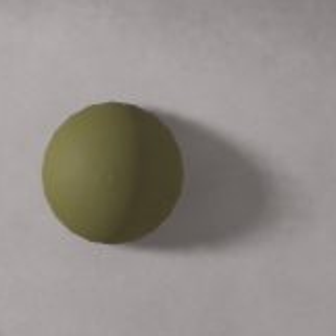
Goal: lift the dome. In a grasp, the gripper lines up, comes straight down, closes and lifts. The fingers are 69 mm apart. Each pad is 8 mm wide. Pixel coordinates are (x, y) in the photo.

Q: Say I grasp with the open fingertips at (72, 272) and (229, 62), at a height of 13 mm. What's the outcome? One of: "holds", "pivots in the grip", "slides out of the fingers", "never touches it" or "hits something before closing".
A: slides out of the fingers
